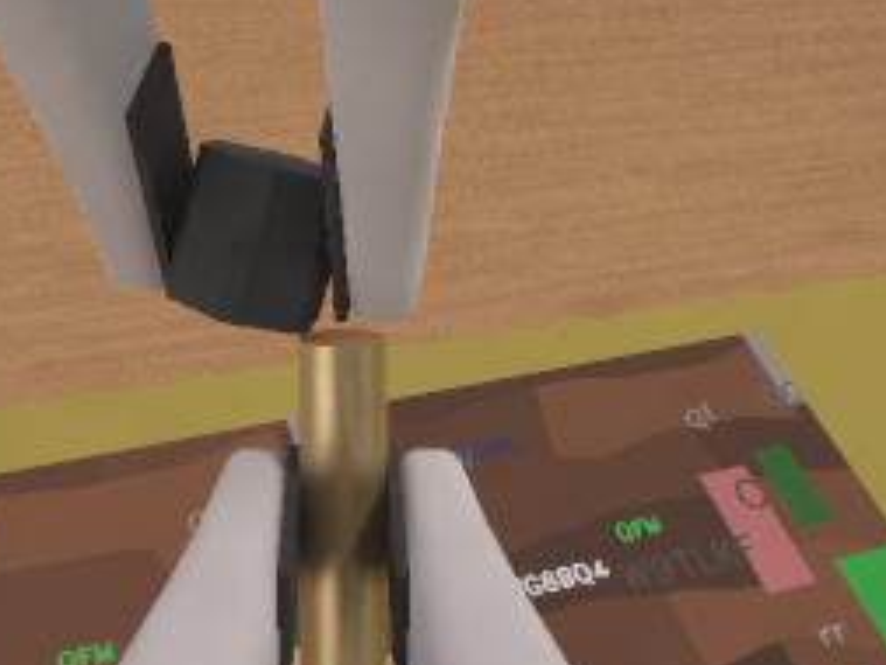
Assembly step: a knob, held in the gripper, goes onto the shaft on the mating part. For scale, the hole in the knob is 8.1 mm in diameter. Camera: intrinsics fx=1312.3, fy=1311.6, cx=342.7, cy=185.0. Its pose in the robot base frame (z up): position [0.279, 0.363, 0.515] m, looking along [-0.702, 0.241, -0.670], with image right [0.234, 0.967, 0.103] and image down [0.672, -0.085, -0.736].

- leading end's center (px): [241, 308]
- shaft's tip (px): [343, 337]
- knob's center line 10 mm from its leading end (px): [269, 200]
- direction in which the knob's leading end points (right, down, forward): [-0.25, 0.96, 0.12]
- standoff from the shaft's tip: 2.2 mm
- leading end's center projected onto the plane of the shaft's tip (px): [242, 333]
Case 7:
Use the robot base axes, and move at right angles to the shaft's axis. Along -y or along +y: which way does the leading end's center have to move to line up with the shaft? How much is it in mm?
+y, 8.2 mm
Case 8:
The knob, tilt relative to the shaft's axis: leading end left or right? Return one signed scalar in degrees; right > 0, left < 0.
-14
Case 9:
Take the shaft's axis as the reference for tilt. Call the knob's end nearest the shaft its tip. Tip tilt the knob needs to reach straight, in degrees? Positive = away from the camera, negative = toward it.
-2°
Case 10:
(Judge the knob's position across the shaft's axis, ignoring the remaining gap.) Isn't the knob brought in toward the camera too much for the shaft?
No
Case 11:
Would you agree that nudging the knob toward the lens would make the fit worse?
No
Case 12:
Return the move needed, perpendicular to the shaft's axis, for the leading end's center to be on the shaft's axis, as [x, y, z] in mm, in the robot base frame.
[3.6, 8.2, 2.1]
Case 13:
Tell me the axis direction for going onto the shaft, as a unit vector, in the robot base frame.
[0.60, -0.06, -0.79]
